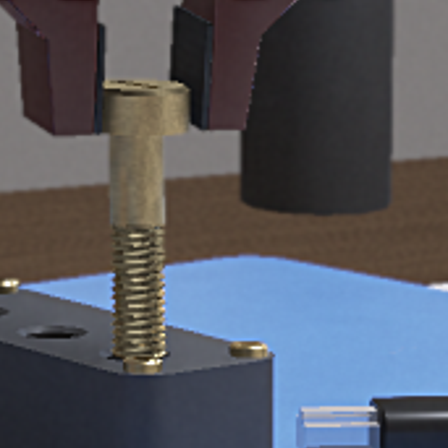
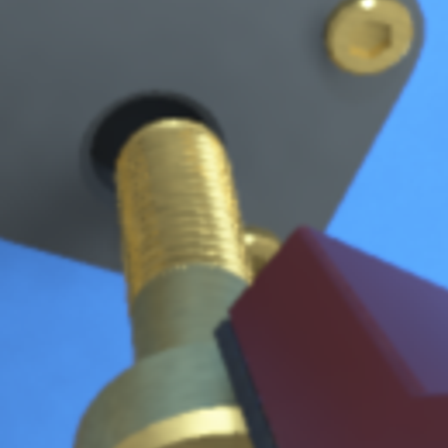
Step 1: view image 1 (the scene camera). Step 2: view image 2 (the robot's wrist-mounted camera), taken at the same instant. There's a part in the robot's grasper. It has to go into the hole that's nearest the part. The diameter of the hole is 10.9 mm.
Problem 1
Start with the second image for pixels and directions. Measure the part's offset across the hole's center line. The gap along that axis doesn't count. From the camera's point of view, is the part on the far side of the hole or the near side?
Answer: The far side

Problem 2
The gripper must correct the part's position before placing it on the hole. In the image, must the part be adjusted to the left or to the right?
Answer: To the left

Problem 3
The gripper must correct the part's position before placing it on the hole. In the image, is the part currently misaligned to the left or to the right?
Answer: To the right

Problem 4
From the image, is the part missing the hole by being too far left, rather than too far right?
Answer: No
